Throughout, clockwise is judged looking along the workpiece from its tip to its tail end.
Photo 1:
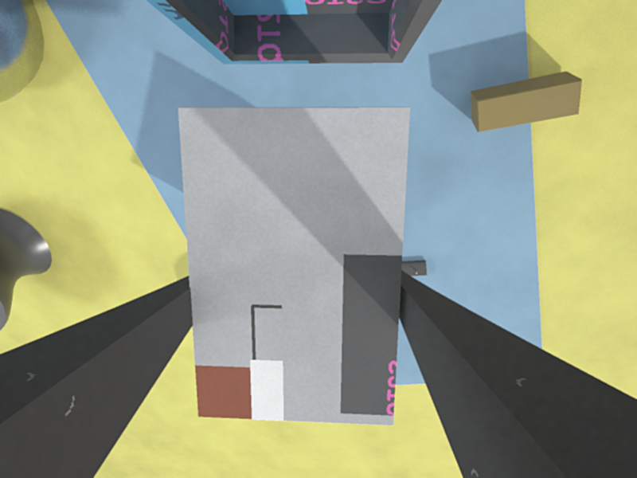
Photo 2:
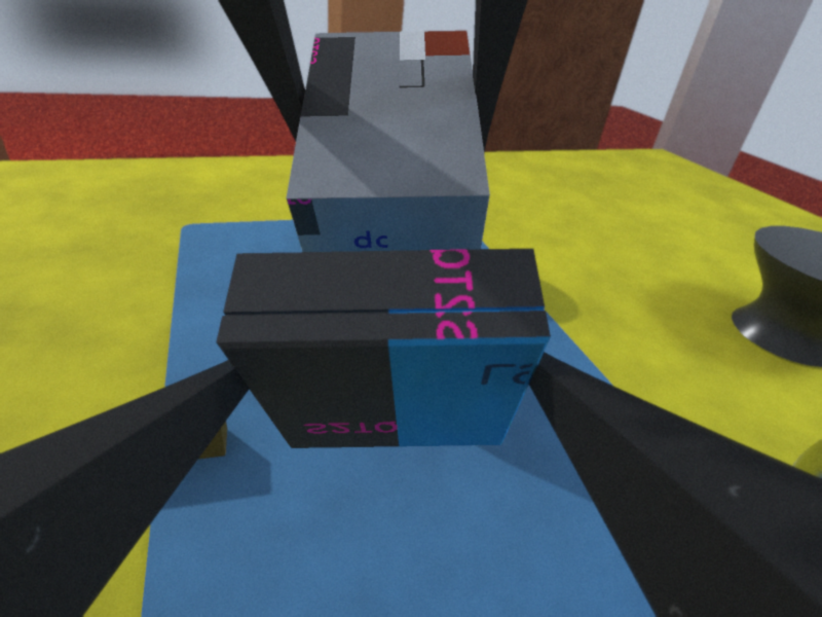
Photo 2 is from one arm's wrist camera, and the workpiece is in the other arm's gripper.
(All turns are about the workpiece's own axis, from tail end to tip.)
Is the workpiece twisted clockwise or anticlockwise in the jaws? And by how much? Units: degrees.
3 degrees clockwise
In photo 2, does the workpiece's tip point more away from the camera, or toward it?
Toward
